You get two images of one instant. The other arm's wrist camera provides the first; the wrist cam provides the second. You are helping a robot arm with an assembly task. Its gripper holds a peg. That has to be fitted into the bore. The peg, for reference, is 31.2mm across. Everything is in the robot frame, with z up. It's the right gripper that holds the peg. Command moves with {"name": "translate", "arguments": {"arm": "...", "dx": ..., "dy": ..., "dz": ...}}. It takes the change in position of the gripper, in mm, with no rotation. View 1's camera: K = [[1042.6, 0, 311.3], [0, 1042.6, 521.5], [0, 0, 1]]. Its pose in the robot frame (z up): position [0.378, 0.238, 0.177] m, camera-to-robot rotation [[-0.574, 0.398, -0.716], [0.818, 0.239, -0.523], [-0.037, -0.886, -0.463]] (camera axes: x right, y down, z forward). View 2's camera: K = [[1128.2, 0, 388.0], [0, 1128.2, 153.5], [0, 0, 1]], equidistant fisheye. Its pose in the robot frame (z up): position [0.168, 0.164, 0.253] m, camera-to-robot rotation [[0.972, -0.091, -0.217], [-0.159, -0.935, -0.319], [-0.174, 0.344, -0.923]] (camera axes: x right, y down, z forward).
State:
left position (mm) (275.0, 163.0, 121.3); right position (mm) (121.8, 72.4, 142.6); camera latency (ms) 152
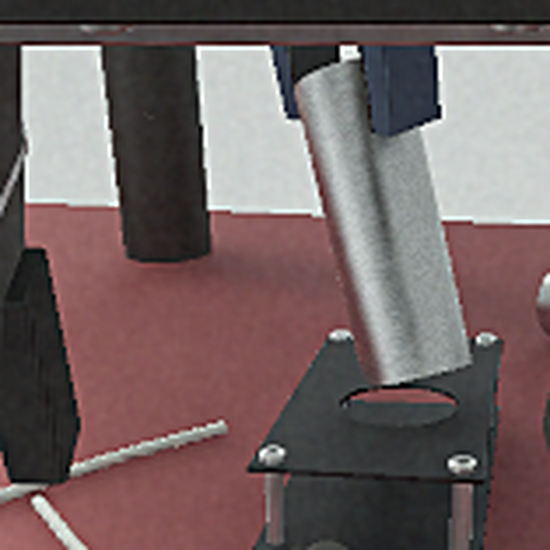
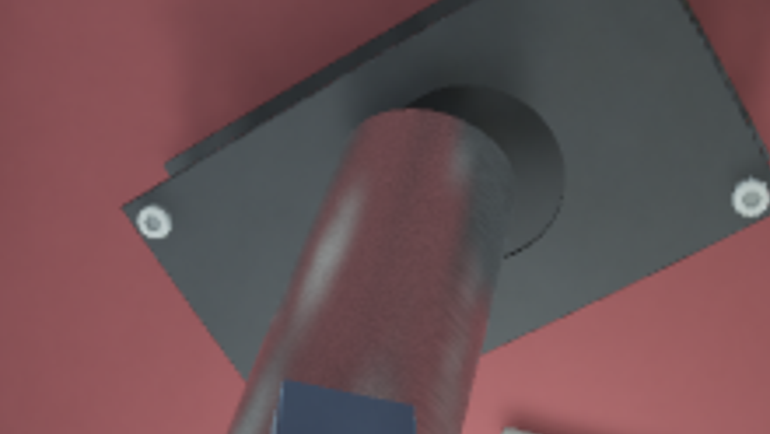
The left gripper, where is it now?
(275.0, 163.0, 121.3)
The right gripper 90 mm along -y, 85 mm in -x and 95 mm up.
{"name": "translate", "arguments": {"arm": "right", "dx": -85.0, "dy": -90.0, "dz": 95.0}}
